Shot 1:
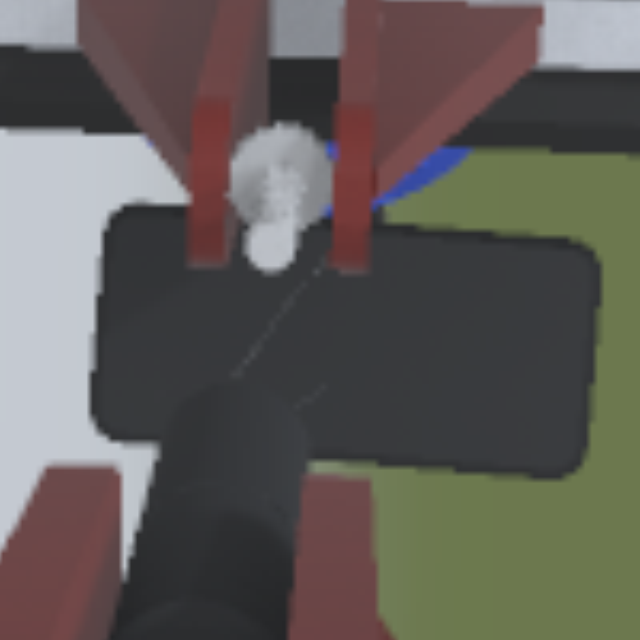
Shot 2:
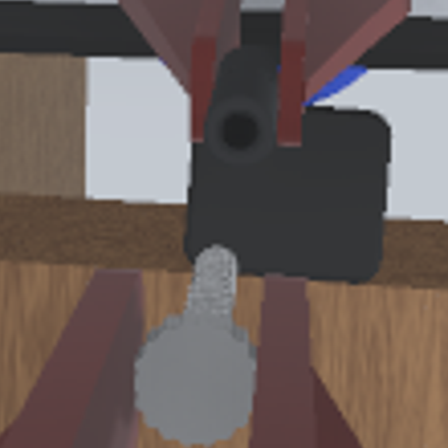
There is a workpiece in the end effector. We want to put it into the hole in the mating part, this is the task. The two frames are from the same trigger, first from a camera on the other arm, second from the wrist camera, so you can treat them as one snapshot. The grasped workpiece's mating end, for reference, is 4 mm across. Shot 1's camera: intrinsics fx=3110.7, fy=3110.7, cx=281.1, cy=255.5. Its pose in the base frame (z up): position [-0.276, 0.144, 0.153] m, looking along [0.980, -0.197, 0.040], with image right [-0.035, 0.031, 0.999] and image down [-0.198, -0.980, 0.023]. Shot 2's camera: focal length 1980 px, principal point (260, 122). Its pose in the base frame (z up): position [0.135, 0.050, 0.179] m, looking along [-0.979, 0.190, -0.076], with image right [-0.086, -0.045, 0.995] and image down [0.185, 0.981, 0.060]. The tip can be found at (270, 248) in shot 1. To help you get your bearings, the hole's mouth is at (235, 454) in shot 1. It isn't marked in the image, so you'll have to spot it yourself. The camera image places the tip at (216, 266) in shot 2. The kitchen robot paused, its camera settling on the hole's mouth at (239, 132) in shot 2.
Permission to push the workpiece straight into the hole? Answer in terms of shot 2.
Yes. It's lined up and straight, so push it straight in.
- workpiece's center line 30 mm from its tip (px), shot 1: (281, 181)
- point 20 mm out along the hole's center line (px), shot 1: (248, 375)
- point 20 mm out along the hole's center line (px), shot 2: (233, 167)
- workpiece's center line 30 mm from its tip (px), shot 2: (198, 370)
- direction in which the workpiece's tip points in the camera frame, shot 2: [0.02, -0.19, 0.98]
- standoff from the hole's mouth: 62.5 mm
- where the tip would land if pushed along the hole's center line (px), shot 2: (239, 132)
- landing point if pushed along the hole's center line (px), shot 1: (235, 454)
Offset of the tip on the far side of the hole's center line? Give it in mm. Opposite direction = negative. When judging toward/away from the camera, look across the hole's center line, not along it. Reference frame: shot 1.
0.0
